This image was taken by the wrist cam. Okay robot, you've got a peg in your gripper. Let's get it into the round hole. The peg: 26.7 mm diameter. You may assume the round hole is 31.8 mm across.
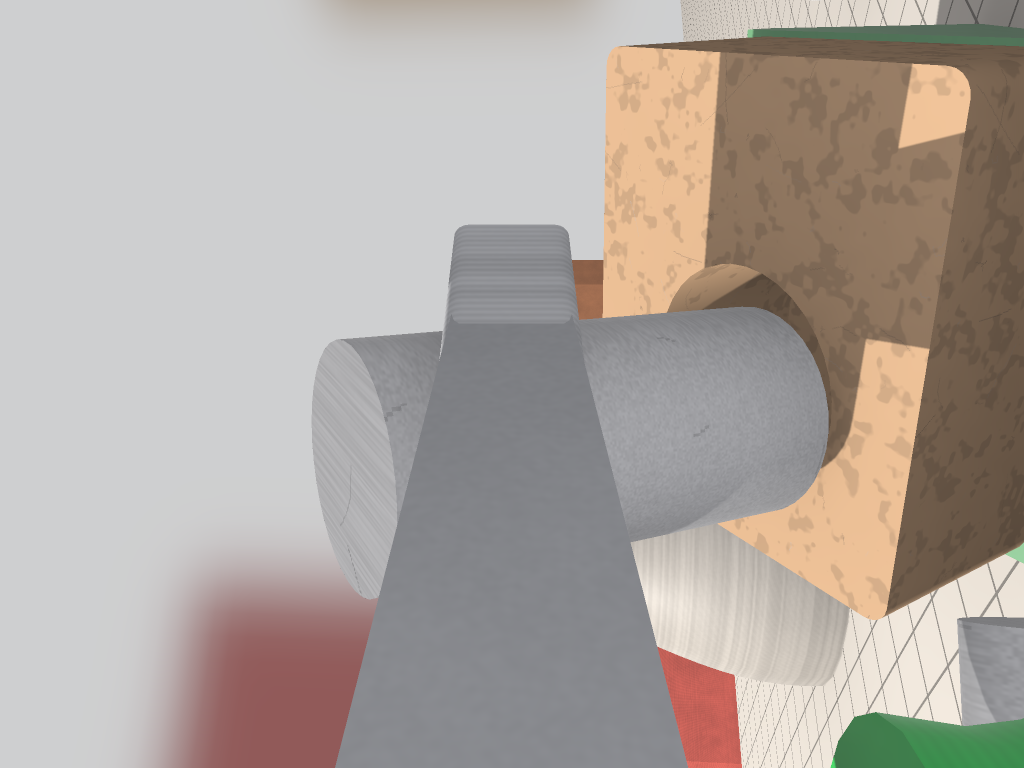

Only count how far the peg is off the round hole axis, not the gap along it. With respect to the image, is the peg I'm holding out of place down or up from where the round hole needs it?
down
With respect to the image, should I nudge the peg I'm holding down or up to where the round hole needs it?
up
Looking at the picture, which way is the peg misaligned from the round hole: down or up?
Down
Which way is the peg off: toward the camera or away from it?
Toward the camera, 3.6 mm.
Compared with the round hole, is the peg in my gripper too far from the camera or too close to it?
It's too close to the camera.
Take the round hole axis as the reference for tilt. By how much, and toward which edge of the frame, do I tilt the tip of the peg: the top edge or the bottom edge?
7° toward the top edge
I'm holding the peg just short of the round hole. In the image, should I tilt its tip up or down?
Up
